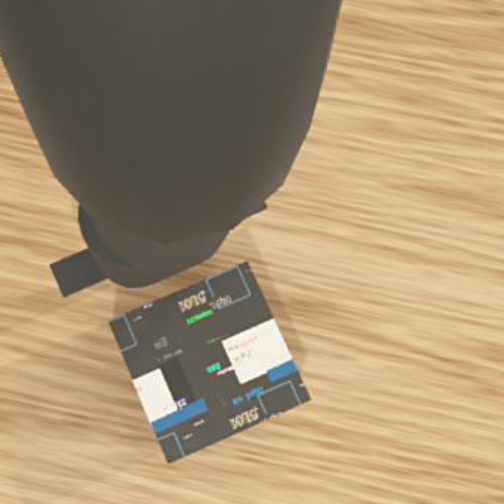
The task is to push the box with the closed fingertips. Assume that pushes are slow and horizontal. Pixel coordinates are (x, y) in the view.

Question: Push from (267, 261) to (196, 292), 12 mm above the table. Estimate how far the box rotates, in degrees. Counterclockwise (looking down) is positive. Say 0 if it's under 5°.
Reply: 31
